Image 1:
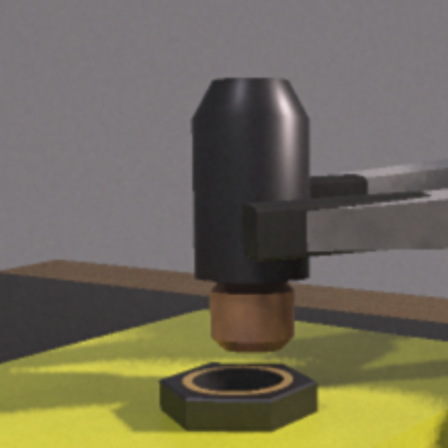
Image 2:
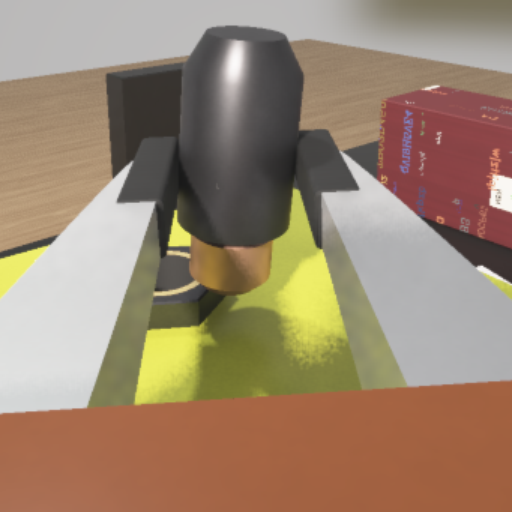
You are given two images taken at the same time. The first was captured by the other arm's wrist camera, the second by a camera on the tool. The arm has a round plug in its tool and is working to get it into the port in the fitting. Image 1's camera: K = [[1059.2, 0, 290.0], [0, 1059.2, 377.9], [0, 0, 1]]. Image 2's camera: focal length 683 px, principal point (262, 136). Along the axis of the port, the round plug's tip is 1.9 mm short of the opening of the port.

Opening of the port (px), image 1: (237, 379)
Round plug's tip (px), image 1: (252, 348)
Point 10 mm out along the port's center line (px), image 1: (236, 326)
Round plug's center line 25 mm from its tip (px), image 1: (251, 220)
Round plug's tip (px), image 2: (229, 280)
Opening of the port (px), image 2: (161, 272)
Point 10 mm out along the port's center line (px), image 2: (159, 229)
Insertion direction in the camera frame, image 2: [0.00, 0.96, 0.29]
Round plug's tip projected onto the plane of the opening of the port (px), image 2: (229, 288)
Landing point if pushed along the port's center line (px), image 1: (252, 357)
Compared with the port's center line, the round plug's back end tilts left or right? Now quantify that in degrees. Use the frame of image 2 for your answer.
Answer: 4 degrees right
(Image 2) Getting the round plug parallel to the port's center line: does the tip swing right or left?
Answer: Right
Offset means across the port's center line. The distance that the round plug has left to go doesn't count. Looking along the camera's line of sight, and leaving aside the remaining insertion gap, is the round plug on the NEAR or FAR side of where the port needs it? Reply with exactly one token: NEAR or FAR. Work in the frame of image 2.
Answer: NEAR
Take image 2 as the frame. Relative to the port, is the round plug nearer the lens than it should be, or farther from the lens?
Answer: Nearer
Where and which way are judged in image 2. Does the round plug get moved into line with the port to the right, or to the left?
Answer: left
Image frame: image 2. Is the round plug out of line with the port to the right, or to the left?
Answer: right
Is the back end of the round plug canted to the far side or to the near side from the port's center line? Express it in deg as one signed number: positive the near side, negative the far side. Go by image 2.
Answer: 2
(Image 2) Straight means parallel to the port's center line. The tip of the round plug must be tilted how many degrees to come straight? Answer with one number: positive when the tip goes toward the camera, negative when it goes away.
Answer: +2°
